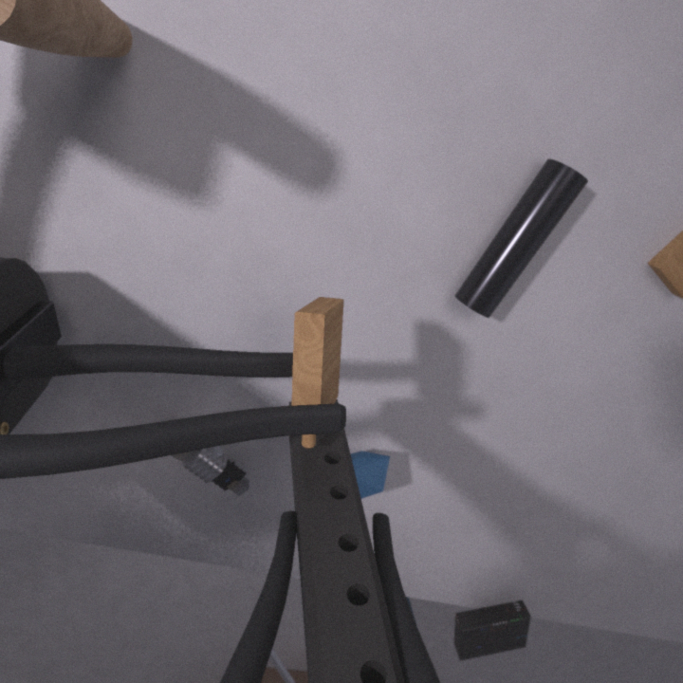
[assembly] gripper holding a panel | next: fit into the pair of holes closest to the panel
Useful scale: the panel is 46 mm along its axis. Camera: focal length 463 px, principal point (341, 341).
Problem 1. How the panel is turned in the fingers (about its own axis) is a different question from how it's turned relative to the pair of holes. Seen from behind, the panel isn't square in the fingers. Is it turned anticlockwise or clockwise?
clockwise
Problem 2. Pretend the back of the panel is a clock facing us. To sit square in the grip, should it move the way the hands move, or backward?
It should move backward, 21°.
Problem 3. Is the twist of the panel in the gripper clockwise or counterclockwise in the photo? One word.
clockwise
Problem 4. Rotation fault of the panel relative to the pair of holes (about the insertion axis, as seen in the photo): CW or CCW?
CW
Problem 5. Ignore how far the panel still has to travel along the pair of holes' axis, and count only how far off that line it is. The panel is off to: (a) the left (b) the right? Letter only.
a
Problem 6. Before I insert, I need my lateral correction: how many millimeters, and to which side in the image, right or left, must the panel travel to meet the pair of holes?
4.9 mm, right
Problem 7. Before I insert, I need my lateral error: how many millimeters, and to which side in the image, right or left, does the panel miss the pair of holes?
4.9 mm, left
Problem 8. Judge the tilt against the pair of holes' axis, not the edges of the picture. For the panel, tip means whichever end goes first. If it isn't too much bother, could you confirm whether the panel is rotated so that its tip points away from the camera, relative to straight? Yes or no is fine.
No
